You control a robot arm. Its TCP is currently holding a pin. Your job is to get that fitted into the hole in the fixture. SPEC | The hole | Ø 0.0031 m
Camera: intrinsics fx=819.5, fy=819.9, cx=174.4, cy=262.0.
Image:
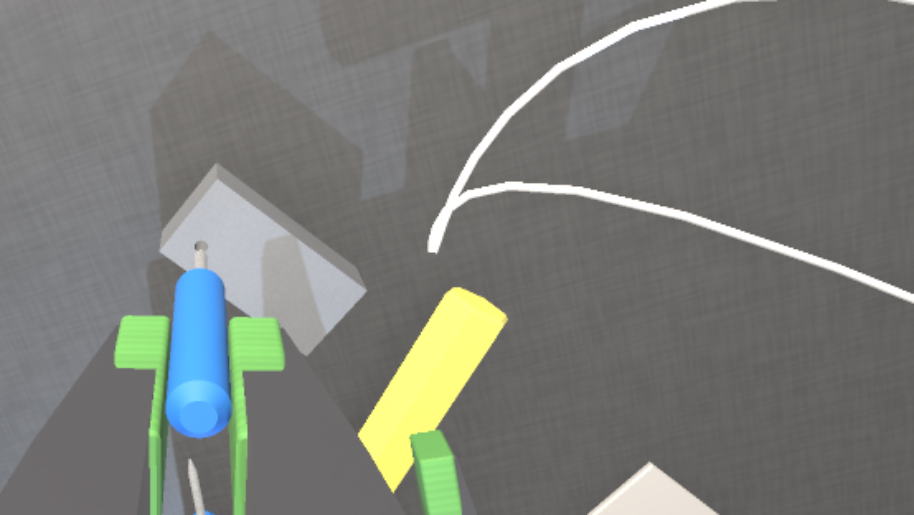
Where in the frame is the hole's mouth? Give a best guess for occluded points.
(201, 246)
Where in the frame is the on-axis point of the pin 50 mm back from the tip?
(199, 365)
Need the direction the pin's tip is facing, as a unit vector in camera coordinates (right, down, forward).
[0.03, -0.36, 0.93]
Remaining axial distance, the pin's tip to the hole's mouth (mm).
24.8 mm
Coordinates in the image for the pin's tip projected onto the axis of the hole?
(200, 287)
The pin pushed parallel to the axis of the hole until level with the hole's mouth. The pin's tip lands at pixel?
(201, 213)
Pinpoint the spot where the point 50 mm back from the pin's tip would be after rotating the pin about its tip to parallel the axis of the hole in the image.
(199, 365)
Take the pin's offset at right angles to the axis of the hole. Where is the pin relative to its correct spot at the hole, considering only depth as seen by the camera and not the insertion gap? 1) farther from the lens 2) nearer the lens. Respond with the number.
2
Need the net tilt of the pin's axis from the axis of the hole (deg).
0°
